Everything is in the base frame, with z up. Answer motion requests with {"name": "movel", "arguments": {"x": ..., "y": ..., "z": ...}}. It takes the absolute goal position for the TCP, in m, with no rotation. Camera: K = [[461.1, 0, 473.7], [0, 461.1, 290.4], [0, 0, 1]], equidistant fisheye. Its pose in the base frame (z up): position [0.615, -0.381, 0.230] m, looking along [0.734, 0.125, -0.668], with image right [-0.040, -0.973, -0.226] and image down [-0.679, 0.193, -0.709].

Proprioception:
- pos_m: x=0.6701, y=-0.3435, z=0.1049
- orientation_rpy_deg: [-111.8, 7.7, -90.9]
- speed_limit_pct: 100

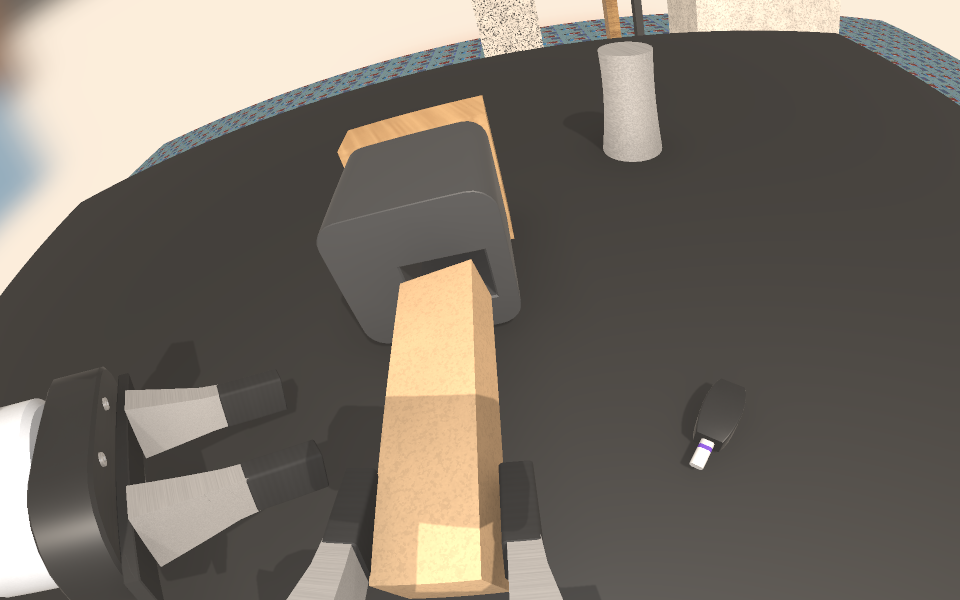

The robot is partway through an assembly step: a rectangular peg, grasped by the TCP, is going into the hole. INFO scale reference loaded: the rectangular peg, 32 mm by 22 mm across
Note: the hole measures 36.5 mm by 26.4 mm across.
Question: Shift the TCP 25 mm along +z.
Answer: {"name": "movel", "arguments": {"x": 0.6701, "y": -0.3435, "z": 0.1299}}
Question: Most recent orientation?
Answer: [-111.8, 7.7, -90.9]
